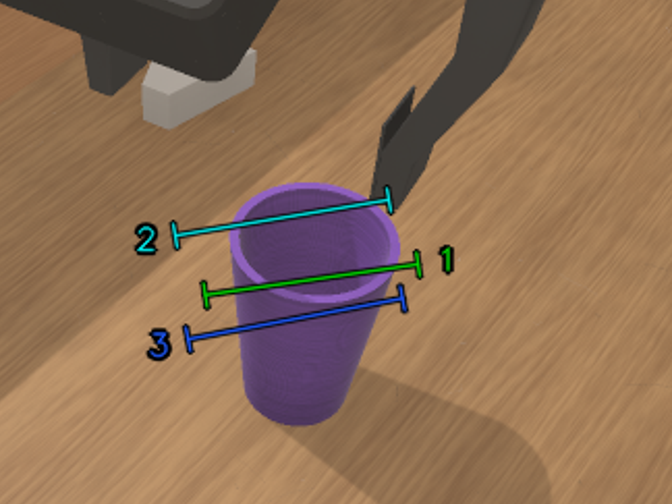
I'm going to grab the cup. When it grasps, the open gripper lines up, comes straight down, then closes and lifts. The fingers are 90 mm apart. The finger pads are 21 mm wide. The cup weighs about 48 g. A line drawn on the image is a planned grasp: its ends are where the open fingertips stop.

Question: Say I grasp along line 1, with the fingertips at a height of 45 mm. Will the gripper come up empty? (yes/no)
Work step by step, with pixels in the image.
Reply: Open fingertips: (205, 295) and (418, 264)
Way in: clear.
The fingers overlap it by 41 mm from their tips.
Width at the pads: 56 mm
Once gripped, the pads press on it about 10° from head-on.
Weight: about 48 g
Center of mass: (303, 319), 19 mm horizontally from the middle of where it's gripped
The pads can hold that.
Answer: no
